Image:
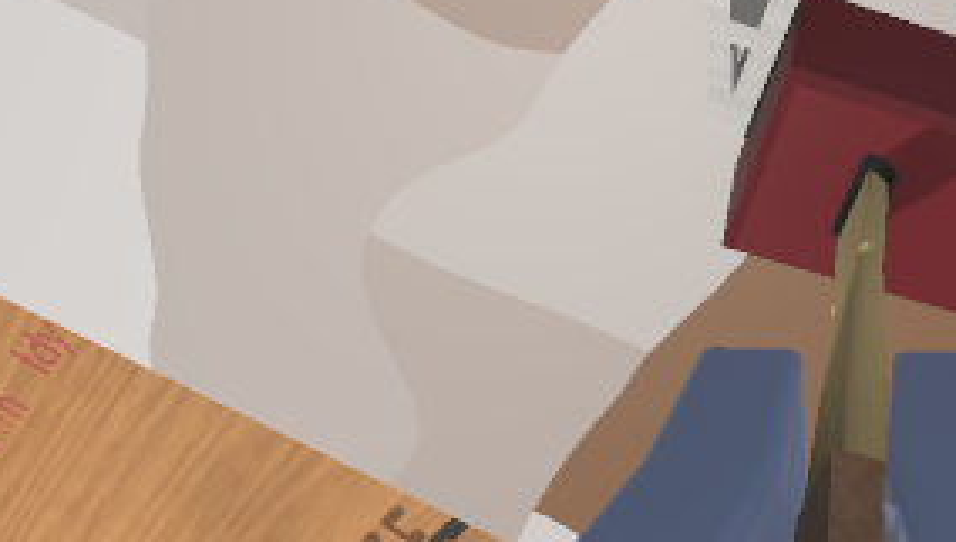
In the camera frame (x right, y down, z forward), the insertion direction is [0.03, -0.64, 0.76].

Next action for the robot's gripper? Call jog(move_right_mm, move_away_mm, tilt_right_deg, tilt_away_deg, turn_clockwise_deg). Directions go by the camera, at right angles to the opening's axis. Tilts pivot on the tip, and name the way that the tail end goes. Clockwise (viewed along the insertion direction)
jog(0.1, -0.2, 0, 0, 0)
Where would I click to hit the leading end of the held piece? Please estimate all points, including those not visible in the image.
(864, 207)
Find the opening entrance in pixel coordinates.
(865, 200)
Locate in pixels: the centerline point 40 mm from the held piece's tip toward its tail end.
(841, 504)
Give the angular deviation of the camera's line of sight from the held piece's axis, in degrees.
40°
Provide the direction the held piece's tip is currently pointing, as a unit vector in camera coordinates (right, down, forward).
[0.03, -0.65, 0.76]
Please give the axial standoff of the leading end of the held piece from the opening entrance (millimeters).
0.8 mm
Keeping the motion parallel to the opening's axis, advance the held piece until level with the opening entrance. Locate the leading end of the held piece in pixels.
(864, 202)
